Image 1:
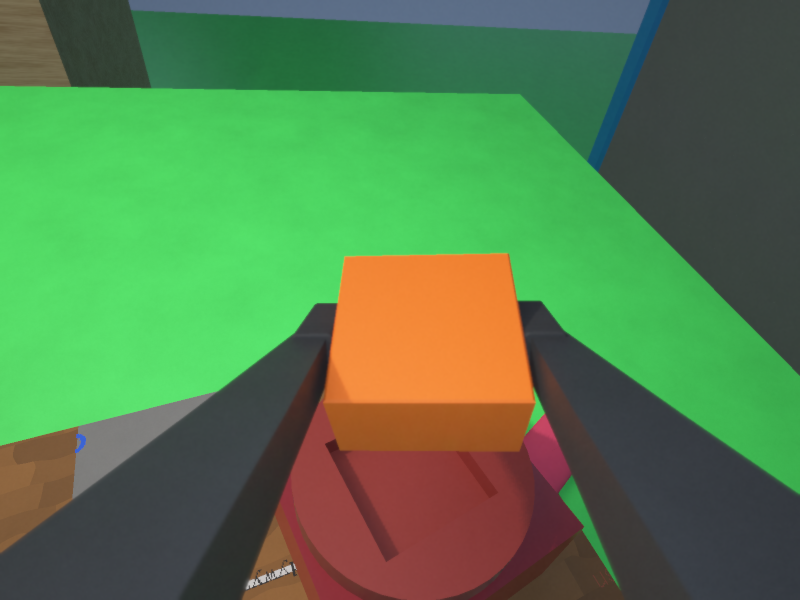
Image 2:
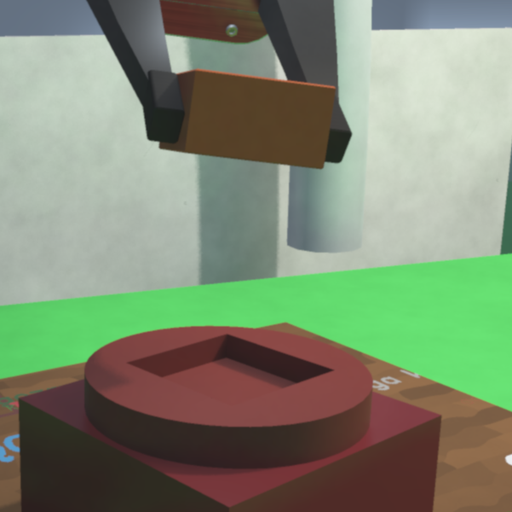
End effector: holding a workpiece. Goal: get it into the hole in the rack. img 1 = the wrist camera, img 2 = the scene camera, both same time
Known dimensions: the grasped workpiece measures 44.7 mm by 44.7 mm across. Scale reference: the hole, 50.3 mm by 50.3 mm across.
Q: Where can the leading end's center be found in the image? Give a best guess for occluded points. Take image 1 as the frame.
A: (427, 375)
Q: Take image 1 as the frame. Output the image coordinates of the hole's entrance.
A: (409, 467)
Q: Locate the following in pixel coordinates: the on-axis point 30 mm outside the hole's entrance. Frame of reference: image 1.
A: (418, 426)
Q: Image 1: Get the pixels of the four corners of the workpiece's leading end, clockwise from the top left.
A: (357, 315), (497, 313), (516, 450), (342, 449)
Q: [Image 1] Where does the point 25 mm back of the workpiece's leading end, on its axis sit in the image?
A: (426, 320)
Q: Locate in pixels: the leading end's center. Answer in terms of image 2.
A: (236, 158)
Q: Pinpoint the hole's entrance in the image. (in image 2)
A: (229, 366)
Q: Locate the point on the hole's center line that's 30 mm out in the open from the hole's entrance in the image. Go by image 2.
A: (231, 282)
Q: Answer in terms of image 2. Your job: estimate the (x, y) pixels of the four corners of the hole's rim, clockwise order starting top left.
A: (125, 362), (227, 333), (335, 370), (231, 406)
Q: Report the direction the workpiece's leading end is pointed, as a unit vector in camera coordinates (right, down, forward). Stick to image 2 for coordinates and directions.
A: [-0.12, 0.98, 0.14]
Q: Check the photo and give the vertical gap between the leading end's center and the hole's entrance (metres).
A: 0.0703 m
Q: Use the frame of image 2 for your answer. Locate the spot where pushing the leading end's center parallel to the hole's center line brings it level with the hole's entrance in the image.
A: (229, 358)
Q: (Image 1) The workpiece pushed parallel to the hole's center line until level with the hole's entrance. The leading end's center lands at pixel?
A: (403, 487)
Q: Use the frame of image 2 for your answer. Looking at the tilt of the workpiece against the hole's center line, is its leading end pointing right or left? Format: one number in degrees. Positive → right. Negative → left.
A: -6
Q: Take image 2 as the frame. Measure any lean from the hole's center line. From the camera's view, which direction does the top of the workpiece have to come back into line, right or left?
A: Left
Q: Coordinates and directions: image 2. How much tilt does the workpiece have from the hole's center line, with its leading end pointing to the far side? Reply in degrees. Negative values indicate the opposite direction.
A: -8
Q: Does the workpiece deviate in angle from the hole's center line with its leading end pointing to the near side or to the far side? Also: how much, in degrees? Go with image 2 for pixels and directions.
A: Near side, 8°
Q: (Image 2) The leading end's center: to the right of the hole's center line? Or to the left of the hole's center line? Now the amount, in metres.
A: 0.0000 m
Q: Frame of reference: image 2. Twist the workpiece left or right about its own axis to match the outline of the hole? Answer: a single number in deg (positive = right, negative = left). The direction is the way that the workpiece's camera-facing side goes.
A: +32
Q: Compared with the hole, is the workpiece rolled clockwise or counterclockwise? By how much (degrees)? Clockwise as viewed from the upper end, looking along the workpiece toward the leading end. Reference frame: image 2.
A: Clockwise, 32°
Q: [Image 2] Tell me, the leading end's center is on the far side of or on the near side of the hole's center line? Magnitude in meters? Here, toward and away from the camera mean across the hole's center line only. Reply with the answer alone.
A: Far side, 0.0085 m
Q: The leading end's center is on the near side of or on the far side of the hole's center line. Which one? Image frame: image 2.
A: Far side
